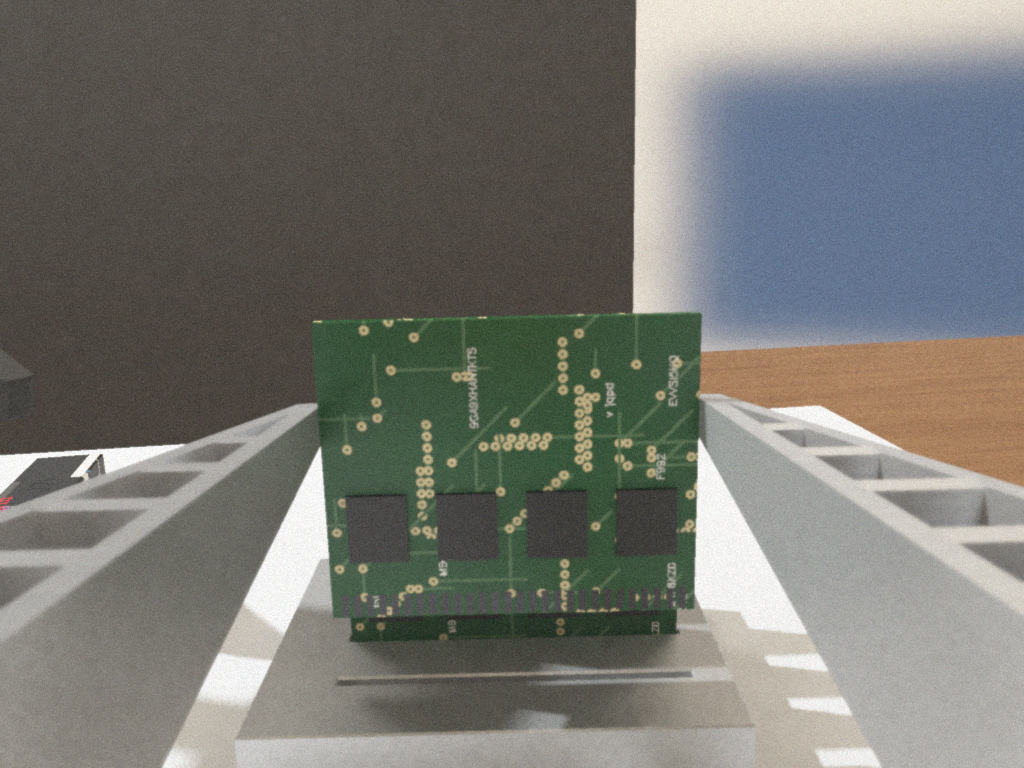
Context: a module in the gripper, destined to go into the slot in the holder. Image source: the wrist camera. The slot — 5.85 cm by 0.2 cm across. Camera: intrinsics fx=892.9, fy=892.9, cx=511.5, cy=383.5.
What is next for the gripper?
It's lined up and straight, so slide it straight in.
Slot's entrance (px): [515, 677]
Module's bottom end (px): [513, 611]
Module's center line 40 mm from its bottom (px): [508, 370]
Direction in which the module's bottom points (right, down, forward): [0.02, 0.97, 0.23]
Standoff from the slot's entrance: 11.7 mm
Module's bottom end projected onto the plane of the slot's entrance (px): [515, 676]
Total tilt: 0°
